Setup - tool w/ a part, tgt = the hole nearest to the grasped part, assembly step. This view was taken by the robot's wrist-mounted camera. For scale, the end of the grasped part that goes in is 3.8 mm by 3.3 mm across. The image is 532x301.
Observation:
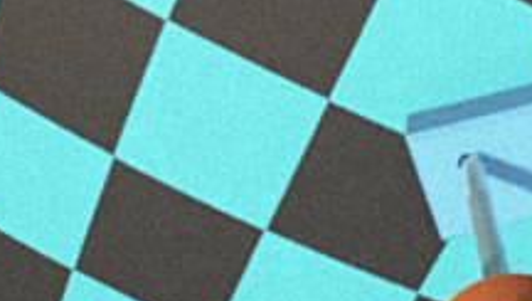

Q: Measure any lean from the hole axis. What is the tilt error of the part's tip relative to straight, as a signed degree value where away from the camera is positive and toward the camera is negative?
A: -6.9°
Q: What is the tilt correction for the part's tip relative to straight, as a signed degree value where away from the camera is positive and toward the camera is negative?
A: +6.9°
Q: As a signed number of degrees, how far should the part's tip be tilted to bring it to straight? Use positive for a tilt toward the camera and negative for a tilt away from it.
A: -6.9°
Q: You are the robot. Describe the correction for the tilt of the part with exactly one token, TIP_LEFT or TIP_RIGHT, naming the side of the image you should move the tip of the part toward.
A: TIP_RIGHT
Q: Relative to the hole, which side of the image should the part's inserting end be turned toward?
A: Right
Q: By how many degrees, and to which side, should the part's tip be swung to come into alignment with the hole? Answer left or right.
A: 5.6 degrees, right
